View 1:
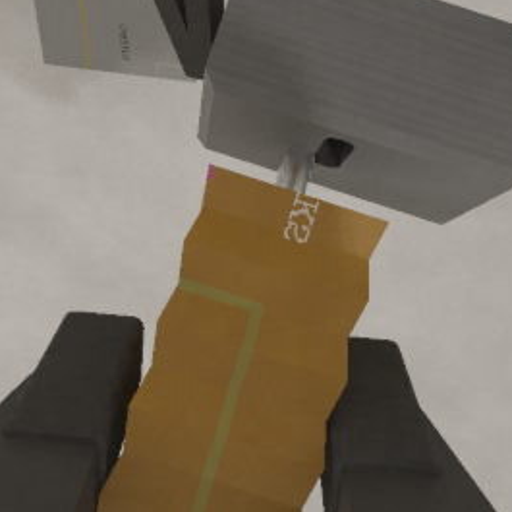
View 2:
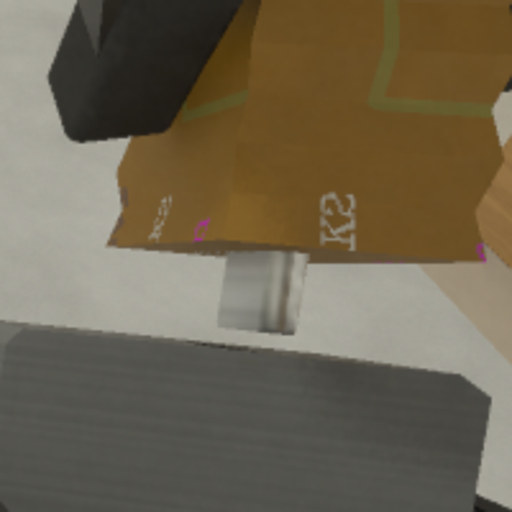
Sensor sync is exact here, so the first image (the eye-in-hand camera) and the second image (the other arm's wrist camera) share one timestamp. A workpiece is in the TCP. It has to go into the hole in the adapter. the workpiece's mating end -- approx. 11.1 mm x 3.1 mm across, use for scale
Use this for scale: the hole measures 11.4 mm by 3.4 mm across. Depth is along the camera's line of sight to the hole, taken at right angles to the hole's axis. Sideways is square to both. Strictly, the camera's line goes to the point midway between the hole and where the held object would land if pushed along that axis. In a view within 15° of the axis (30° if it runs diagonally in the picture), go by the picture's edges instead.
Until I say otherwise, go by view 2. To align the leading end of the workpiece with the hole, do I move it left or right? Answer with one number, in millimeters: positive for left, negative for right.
2.5
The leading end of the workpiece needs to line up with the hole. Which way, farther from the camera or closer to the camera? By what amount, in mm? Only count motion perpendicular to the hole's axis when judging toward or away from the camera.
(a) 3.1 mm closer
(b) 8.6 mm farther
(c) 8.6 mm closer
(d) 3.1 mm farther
a
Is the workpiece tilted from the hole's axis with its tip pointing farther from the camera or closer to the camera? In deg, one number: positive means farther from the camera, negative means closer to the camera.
0.0
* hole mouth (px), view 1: (332, 153)
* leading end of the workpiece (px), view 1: (296, 162)
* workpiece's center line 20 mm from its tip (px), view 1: (246, 328)
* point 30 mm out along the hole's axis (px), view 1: (256, 415)
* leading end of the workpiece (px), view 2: (254, 331)
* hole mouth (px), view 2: (218, 346)
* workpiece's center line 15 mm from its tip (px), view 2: (279, 166)
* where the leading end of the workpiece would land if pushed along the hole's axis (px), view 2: (251, 349)
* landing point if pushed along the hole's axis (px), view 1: (300, 149)
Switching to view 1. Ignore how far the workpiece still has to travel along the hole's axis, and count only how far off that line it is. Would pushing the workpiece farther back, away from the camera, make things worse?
Yes
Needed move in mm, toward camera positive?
1.6 mm
